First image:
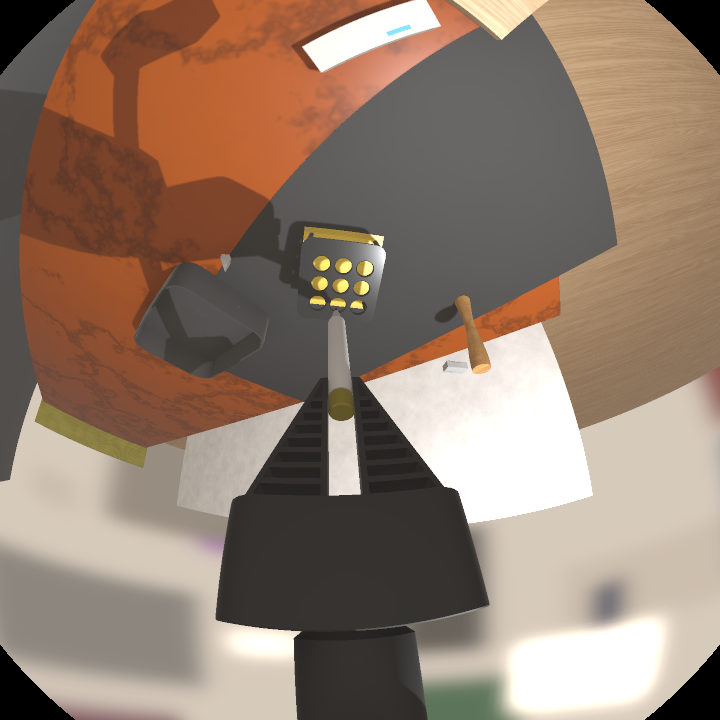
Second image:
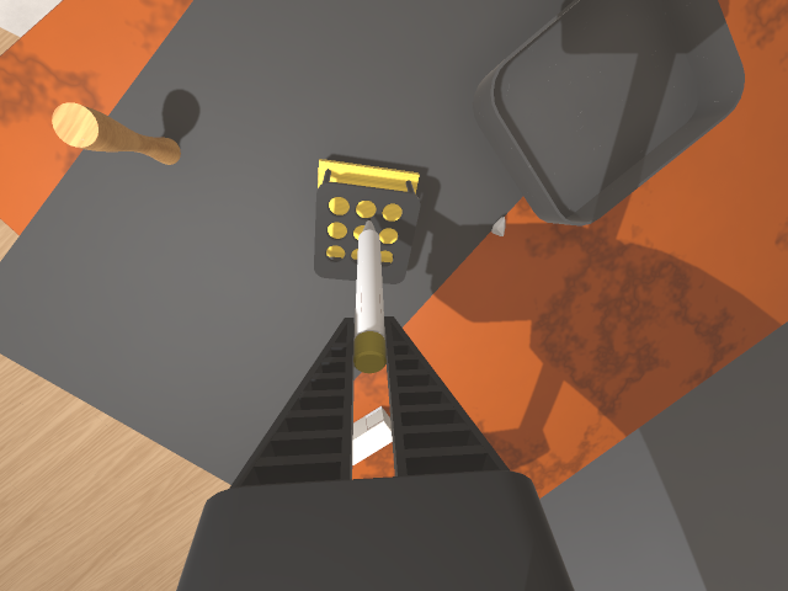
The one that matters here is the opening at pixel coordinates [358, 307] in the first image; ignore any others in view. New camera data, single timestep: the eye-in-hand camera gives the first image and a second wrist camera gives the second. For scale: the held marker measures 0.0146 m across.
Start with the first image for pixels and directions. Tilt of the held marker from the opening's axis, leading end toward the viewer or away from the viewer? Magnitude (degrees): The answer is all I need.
away, 2 degrees
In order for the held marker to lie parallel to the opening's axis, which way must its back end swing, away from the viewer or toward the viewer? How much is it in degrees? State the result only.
away, 2 degrees
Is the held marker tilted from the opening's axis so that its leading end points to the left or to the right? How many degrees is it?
left, 1 degree
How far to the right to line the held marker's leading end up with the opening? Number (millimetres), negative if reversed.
22
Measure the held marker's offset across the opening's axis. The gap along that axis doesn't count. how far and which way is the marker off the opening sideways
22 mm left
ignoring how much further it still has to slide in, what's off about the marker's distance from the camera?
it's too close
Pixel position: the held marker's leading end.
(335, 308)
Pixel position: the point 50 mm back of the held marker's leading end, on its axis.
(337, 333)
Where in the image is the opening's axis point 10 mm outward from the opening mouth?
(359, 311)
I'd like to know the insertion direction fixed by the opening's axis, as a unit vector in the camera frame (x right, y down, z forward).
[-0.08, -0.59, 0.81]
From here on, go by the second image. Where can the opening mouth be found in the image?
(339, 207)
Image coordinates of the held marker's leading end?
(369, 218)
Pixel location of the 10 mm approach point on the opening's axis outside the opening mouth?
(338, 212)
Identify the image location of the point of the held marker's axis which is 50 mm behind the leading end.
(369, 253)
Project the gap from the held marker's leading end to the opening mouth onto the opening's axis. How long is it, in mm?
11 mm
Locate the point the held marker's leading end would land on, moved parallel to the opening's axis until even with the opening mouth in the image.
(368, 212)
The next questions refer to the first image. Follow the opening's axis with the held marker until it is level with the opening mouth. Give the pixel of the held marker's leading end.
(335, 304)
